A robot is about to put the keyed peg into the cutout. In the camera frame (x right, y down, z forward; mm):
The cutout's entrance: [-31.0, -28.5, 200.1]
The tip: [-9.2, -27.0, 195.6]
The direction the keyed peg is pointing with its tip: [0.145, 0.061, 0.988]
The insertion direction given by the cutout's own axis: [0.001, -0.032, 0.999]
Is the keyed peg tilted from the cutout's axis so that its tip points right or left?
Right

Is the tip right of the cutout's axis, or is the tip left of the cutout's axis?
Right

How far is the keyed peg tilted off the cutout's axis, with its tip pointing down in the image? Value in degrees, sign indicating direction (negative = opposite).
5

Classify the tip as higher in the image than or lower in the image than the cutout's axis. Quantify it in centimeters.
Lower, 0.14 cm
